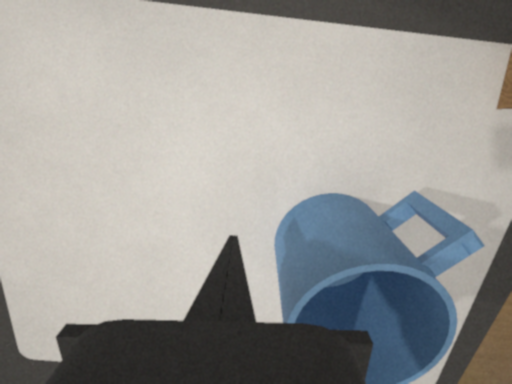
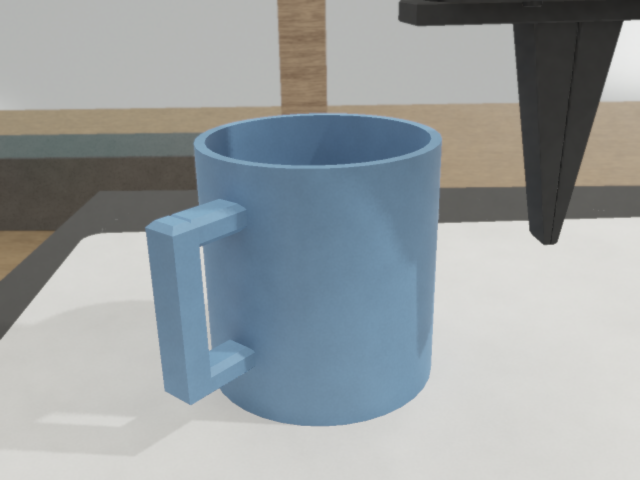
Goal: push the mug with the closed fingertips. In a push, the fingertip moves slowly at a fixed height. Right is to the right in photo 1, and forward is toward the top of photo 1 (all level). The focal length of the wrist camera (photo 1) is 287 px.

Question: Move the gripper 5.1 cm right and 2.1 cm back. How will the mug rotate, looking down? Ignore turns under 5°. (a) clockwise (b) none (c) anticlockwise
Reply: b

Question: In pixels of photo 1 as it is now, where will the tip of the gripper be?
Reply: (323, 275)

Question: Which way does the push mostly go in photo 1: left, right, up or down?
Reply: right

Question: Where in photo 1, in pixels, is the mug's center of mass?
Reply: (348, 267)

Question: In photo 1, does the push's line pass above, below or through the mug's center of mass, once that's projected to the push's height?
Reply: Through it
